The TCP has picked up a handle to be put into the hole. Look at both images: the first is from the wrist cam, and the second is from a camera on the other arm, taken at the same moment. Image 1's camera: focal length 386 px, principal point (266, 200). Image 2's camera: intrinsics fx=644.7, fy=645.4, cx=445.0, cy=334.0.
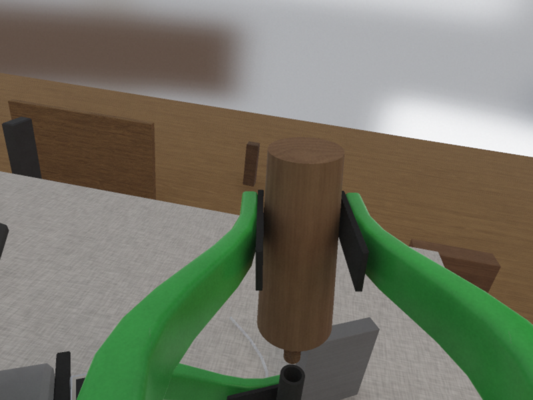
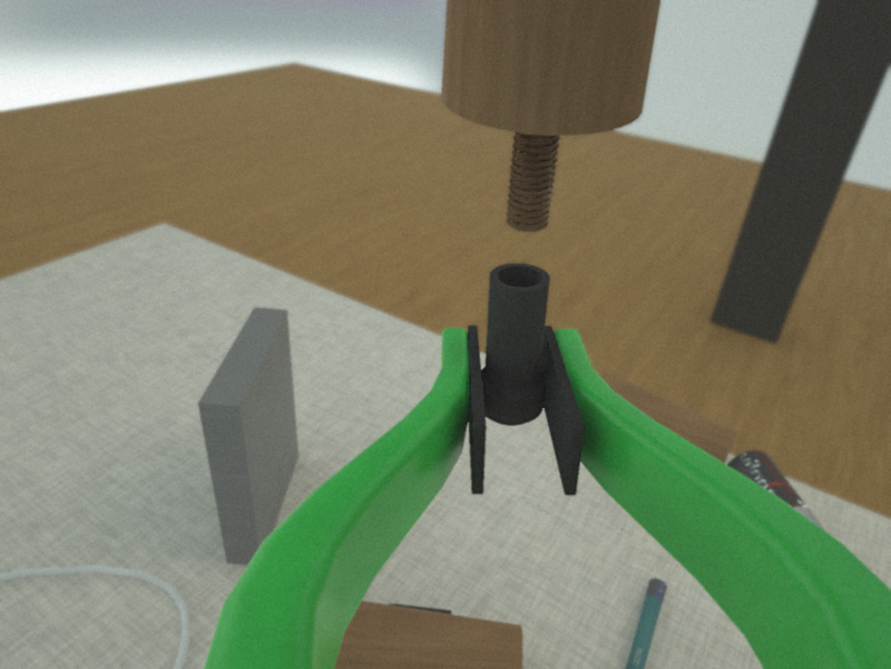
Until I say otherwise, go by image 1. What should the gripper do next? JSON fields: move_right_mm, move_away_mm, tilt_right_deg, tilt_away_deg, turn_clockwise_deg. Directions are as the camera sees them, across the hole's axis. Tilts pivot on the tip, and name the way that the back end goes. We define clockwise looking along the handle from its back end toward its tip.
{"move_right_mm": 1.6, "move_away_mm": 1.4, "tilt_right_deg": 4, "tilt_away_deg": 4, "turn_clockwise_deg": 0}
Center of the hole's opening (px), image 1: (292, 374)
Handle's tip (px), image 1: (291, 357)
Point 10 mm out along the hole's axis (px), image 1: (295, 358)
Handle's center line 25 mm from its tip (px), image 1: (294, 316)
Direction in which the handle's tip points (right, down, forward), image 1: [-0.02, 0.89, 0.46]
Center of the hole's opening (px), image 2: (519, 276)
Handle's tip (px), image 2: (526, 223)
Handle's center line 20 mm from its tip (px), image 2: (539, 113)
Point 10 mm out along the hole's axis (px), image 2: (523, 228)
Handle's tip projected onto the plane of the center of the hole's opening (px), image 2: (522, 281)
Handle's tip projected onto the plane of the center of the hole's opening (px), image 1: (288, 376)
